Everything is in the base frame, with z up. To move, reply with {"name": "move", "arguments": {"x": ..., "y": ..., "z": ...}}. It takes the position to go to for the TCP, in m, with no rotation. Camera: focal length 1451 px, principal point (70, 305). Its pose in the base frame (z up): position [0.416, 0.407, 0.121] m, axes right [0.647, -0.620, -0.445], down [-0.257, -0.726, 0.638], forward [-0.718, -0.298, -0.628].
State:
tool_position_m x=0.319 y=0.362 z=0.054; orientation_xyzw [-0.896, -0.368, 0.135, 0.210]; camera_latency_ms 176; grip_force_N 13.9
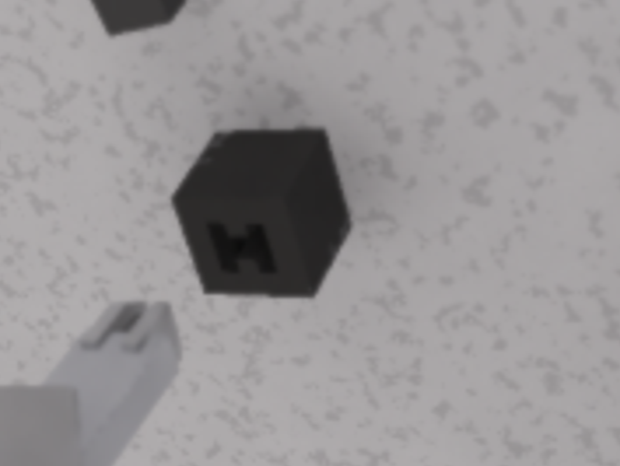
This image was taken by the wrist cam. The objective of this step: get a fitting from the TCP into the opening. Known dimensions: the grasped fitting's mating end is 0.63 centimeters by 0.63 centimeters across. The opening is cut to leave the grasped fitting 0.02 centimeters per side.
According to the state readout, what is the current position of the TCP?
x=0.319 y=0.362 z=0.054

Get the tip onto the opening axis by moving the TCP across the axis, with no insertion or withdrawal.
{"name": "move", "arguments": {"x": 0.319, "y": 0.358, "z": 0.054}}
